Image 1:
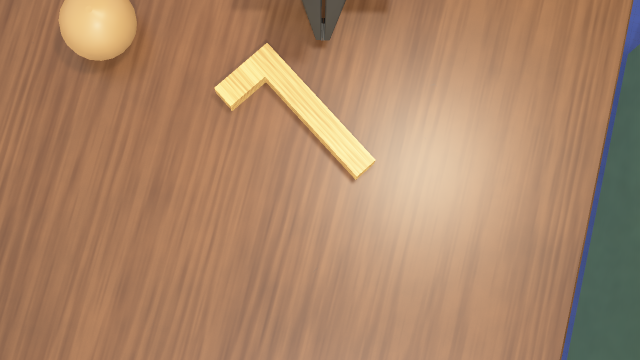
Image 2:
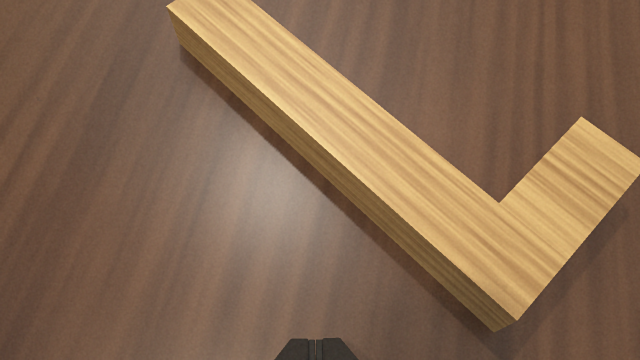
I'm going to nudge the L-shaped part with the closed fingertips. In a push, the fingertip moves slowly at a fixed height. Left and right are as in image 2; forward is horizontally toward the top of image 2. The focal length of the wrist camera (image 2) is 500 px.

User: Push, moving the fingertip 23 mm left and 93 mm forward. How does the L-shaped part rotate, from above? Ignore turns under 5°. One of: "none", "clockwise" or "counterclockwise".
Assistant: clockwise

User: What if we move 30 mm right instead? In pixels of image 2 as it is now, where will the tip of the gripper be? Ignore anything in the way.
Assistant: (440, 358)

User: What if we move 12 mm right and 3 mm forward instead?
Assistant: (363, 345)
